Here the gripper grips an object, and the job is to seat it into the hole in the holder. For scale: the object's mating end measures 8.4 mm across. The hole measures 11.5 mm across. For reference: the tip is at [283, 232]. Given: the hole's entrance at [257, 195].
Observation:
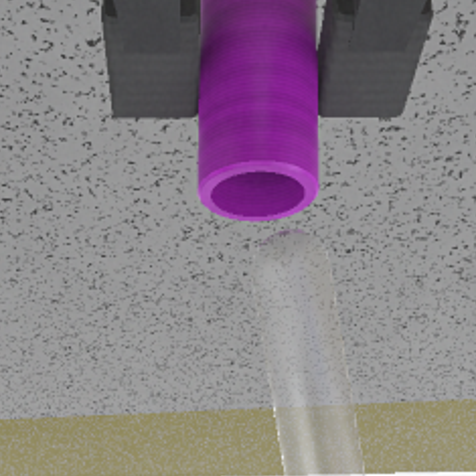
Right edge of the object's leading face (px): [301, 228]
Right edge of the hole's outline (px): [305, 193]
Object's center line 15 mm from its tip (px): [307, 371]
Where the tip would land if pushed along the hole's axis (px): [283, 144]

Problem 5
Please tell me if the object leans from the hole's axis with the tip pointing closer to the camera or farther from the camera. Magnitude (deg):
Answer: 12.4° closer

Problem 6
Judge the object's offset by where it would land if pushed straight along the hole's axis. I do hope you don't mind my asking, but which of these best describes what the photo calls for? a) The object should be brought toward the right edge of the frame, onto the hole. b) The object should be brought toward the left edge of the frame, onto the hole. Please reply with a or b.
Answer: b

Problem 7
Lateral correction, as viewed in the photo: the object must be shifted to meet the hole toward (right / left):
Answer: Left

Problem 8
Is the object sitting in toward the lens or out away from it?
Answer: in

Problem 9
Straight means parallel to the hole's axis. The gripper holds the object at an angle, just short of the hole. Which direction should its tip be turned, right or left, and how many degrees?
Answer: Right, 9.6 degrees
